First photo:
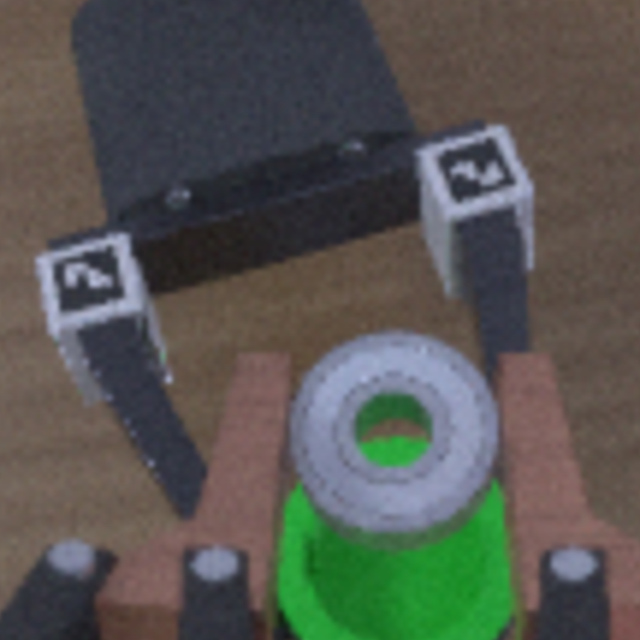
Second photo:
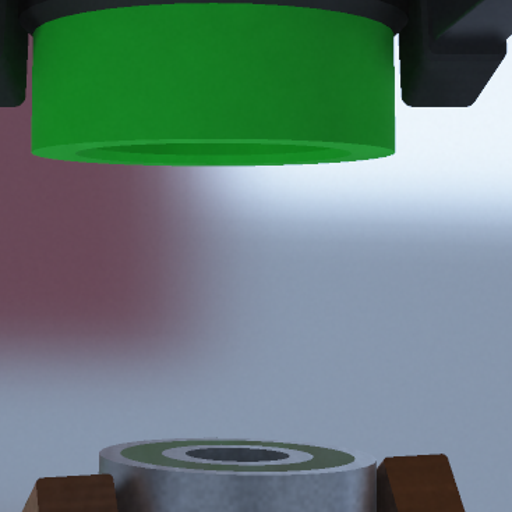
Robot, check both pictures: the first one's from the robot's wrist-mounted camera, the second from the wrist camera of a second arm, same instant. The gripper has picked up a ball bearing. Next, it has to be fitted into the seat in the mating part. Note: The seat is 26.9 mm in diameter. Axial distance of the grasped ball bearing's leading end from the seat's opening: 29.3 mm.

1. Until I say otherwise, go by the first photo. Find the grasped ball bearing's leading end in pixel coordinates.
(396, 454)

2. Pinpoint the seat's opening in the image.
(397, 557)

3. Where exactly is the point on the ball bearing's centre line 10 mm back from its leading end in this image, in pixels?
(393, 432)

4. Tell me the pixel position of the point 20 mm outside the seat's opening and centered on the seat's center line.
(398, 531)

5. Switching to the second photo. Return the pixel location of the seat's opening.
(213, 154)

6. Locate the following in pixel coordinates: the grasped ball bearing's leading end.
(237, 454)

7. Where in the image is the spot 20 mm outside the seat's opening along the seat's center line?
(213, 347)

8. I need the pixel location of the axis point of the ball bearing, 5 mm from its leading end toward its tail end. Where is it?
(236, 508)

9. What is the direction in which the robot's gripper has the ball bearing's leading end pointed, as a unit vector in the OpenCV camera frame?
[0.02, -0.99, 0.13]

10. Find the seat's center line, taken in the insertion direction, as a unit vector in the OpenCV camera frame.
[0.00, -1.00, 0.09]

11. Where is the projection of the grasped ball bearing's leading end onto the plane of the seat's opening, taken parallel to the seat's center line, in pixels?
(236, 148)

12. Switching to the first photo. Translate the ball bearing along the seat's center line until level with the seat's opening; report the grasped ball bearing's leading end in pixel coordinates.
(395, 502)

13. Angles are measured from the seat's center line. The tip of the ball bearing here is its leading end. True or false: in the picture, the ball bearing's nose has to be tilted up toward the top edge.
True

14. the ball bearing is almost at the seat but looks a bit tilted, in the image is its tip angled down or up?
its tip is angled down.

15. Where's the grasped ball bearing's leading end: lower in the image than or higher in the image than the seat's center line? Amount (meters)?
higher, 0.0084 m

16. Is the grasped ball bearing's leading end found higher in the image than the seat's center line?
yes

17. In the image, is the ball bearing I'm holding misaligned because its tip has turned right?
Yes

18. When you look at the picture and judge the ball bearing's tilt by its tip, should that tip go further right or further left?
The tip should go further left.

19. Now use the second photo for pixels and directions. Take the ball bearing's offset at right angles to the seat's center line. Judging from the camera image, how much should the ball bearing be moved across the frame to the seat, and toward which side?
2.4 mm toward the left

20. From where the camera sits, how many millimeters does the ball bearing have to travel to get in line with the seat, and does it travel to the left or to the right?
2.4 mm, to the left

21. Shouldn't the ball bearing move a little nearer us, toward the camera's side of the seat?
No

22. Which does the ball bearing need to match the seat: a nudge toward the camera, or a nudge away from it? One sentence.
It needs a nudge away from the camera.
